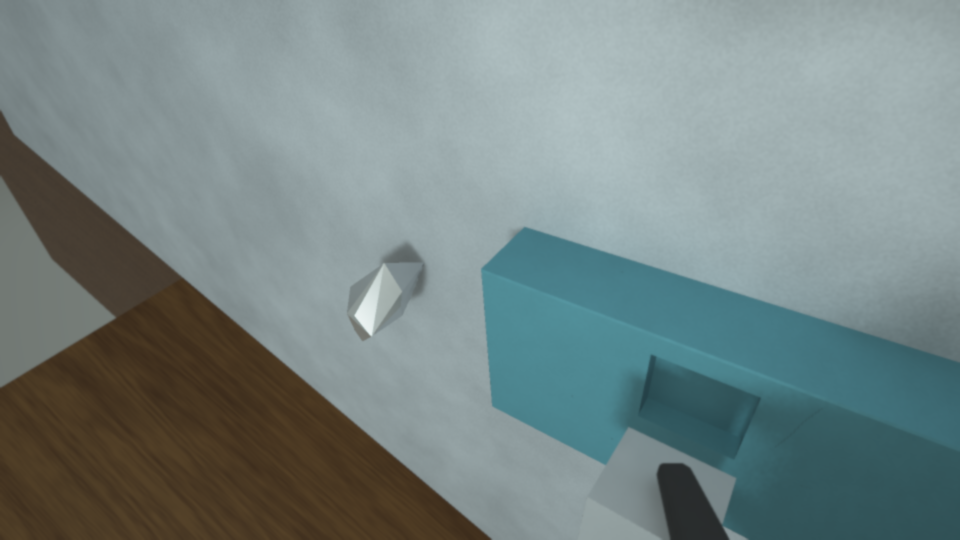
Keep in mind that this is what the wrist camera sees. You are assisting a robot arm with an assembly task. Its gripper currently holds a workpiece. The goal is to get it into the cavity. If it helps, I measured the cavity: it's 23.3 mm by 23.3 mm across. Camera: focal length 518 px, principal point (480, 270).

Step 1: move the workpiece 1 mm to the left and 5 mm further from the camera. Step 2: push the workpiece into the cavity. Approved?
No. That move goes the wrong way. Swing the workpiece's rear end 11 degrees further from the camera, pivoting on its leading end. Shift the workpiece 1 mm to the left and 5 mm nearer to the camera. Then slide it straight in.

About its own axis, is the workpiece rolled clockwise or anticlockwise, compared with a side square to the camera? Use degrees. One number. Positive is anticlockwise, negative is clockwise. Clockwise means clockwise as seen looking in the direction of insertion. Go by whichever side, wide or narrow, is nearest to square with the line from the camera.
3
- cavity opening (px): (693, 407)
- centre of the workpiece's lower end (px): (667, 486)
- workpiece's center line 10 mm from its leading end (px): (652, 521)
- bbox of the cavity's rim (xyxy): [638, 354, 761, 459]
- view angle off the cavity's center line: 50 degrees
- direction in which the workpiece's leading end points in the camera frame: [0.57, -0.38, 0.73]
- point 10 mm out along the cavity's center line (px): (679, 440)
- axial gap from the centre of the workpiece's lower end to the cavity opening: 19 mm
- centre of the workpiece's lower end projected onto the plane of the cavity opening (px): (694, 422)
